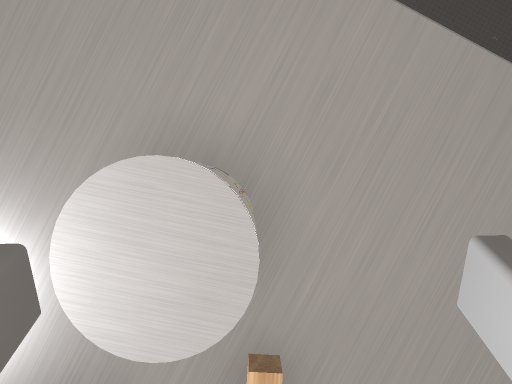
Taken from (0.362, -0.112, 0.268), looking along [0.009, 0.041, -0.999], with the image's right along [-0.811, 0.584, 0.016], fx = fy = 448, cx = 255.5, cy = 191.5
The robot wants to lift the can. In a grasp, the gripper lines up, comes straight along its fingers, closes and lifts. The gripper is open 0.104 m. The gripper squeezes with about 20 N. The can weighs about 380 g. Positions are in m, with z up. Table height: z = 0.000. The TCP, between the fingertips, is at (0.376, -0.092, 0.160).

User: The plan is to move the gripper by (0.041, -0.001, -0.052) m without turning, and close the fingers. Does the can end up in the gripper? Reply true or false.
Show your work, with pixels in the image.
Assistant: Open fingertips: (8, 311) and (298, 305)
Their height above the table: 0.108 m
Way in: clear.
The fingers overlap it by 0.006 m from their tips.
They meet a corner or a slope.
That's too steep for friction to hold.
Answer: false
